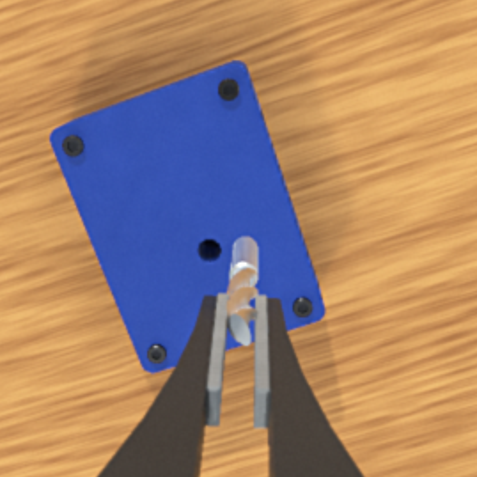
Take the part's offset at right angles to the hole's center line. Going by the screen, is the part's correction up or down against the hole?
The correction is down on the screen.

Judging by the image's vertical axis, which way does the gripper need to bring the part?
Down

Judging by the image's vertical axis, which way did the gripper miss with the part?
Up

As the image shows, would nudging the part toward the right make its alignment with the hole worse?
Yes

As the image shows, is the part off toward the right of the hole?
Yes

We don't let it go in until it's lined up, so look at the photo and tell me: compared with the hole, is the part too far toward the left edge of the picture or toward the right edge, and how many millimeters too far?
Toward the right edge, 9.6 mm

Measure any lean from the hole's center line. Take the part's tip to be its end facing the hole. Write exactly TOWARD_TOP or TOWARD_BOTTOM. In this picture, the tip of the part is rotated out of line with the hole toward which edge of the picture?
TOWARD_BOTTOM
